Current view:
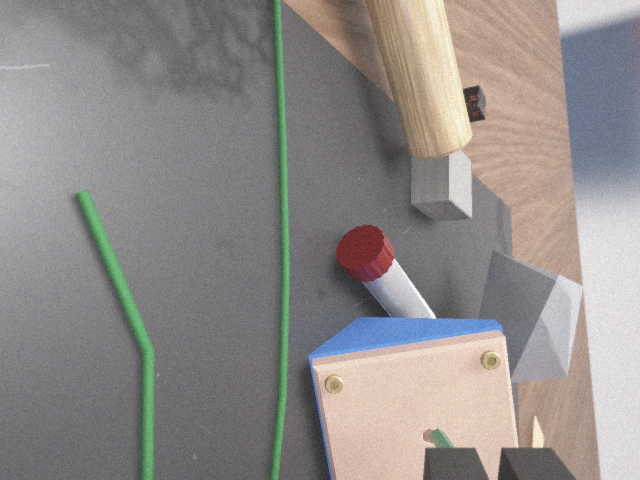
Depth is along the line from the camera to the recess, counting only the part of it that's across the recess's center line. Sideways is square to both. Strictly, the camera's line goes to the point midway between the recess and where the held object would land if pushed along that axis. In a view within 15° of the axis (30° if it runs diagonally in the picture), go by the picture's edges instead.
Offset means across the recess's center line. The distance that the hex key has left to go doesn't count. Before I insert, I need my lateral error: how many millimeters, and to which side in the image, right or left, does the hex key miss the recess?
2.0 mm, right
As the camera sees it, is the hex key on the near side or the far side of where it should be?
the near side
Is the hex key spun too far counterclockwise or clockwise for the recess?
Clockwise
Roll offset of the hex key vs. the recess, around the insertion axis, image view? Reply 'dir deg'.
cw 10
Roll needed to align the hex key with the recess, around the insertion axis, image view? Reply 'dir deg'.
ccw 10
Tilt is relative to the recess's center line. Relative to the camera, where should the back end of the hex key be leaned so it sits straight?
Away from the camera
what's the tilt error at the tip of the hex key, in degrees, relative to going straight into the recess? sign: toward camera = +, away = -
-15°
